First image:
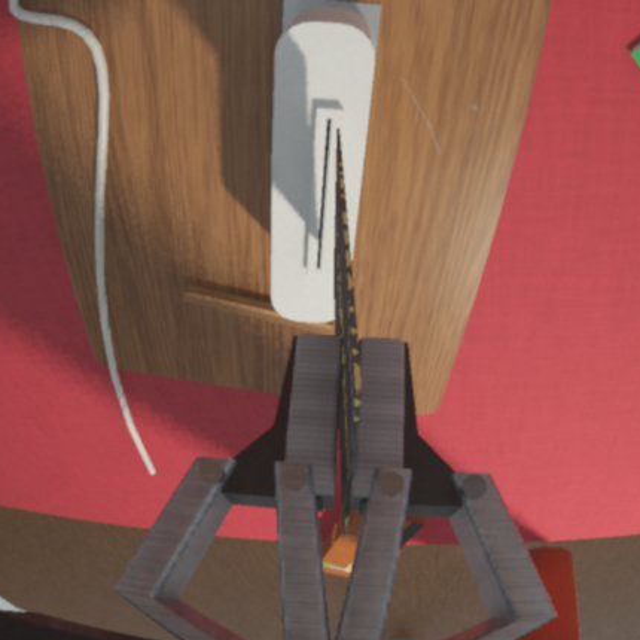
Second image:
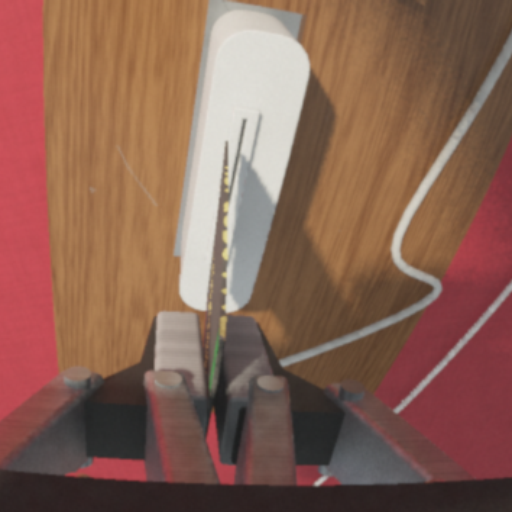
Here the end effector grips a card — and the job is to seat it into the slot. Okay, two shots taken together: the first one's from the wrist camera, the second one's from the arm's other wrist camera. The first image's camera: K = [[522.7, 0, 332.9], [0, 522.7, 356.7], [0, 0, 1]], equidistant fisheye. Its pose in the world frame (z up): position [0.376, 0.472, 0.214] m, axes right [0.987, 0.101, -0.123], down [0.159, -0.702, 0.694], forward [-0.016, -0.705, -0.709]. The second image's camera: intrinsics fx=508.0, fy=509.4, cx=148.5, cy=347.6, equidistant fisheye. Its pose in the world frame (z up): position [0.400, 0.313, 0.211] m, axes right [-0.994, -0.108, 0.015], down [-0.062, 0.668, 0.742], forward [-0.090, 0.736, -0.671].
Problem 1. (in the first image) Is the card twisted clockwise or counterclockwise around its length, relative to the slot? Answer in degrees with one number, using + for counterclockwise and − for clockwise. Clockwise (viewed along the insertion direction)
+3
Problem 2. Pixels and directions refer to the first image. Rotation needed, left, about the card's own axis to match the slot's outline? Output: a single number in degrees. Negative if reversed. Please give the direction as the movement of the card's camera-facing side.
-3
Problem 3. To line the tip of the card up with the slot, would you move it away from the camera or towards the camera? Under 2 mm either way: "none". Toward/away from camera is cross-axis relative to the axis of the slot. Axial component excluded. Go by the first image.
away
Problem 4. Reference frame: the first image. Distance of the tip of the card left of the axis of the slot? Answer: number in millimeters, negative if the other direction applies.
-4.3
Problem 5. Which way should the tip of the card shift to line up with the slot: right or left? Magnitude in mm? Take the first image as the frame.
left, 4.3 mm
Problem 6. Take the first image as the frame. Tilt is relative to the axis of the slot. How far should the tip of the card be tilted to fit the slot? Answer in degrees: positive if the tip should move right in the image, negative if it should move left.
+4°
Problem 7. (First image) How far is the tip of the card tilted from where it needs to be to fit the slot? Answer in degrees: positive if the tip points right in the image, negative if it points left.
-4°
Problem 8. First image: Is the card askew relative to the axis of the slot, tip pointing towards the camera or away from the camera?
towards
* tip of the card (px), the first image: (336,211)
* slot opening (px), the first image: (322,199)
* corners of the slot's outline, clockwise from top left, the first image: (326,122), (330,122), (319,266), (316,265)
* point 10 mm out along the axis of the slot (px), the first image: (321,214)
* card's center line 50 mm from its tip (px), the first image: (342,336)
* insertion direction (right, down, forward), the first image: [0.03, -0.70, 0.71]
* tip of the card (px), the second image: (217,221)
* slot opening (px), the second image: (230,195)
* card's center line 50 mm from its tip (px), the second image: (211,324)
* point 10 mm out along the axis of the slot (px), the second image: (232,210)
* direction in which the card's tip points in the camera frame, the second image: [0.13, -0.67, 0.73]
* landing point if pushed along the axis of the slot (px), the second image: (216,200)
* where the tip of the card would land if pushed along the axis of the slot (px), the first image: (337,192)
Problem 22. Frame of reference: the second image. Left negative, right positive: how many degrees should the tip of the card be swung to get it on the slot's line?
-3°
